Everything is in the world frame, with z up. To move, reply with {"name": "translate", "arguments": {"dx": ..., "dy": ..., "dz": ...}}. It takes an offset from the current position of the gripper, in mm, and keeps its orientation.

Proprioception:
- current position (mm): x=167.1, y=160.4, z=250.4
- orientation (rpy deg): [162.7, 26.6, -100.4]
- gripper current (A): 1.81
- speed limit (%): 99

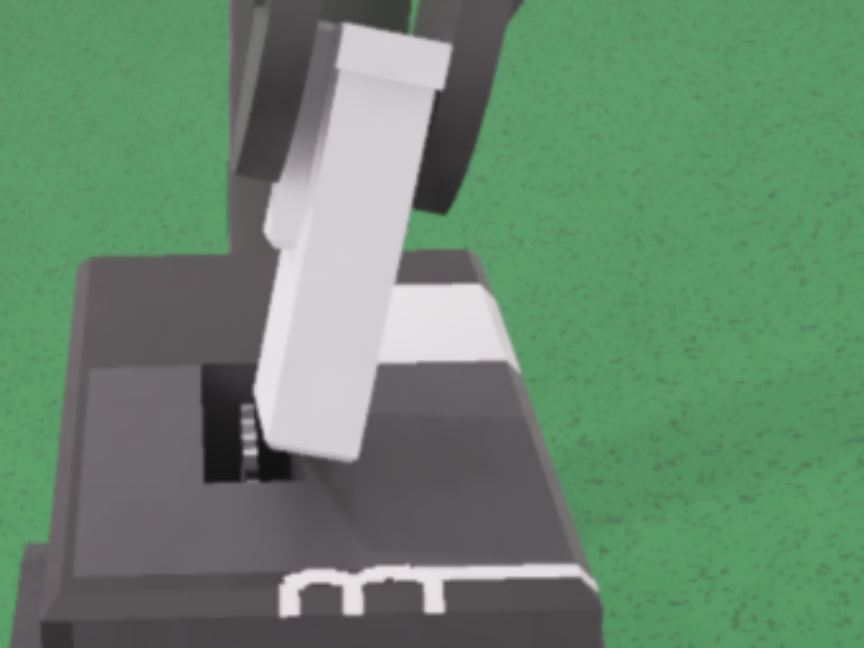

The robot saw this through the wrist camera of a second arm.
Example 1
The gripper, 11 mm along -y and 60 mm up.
{"name": "translate", "arguments": {"dx": 0.0, "dy": -11.0, "dz": 60.0}}

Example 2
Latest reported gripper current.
1.81 A
